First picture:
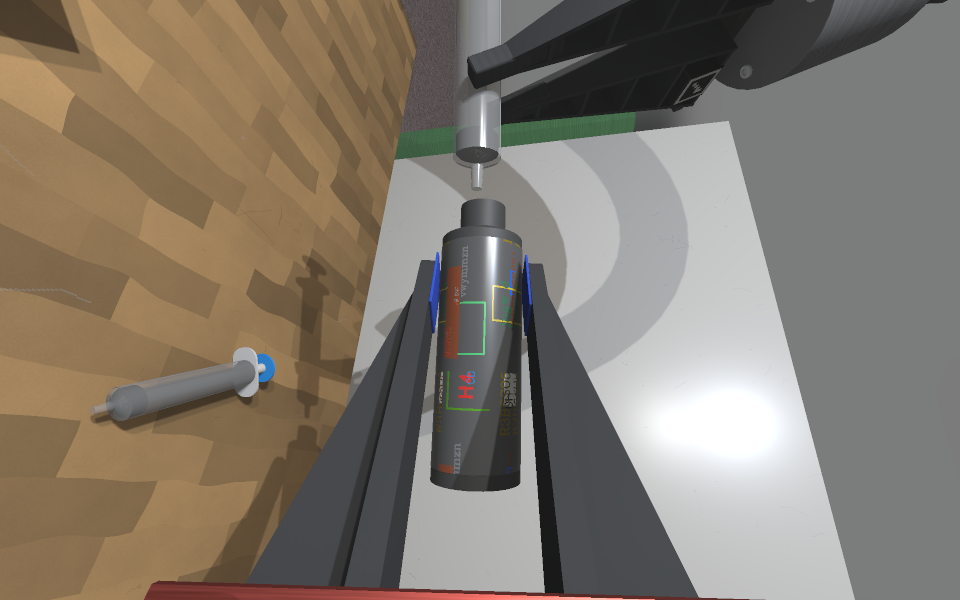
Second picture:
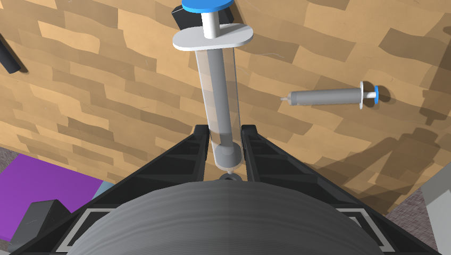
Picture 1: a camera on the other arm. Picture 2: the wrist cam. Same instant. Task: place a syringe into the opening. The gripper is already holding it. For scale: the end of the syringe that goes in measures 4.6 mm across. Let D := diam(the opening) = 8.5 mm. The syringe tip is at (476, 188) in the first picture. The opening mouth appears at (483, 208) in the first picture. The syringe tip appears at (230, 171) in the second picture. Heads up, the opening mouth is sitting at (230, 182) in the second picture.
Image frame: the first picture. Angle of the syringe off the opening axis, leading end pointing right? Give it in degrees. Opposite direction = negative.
1
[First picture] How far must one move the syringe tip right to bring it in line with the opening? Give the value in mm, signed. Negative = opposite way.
2
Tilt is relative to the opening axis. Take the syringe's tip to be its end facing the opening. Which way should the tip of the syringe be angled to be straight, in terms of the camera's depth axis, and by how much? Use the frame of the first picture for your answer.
Toward the camera, 5°
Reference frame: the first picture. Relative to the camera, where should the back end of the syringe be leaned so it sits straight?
Away from the camera
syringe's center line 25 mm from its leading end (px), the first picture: (477, 121)
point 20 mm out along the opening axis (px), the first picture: (484, 156)
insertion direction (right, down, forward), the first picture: [-0.03, 0.98, -0.21]
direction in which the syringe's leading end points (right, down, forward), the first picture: [-0.01, 0.99, -0.11]
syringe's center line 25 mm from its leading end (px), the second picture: (227, 143)
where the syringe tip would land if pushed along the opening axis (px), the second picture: (230, 179)
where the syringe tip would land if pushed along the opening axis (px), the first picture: (476, 208)
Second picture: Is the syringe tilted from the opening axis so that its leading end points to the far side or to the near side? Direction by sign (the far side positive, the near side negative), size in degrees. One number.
-1
